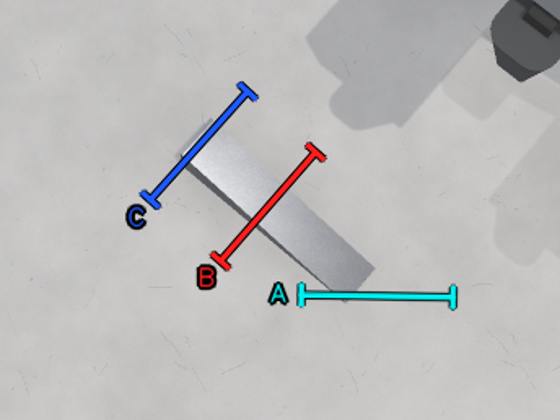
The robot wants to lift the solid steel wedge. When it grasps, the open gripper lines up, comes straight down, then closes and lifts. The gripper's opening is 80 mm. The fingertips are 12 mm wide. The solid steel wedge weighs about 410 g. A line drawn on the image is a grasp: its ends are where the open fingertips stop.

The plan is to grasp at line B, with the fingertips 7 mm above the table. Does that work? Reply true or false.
true
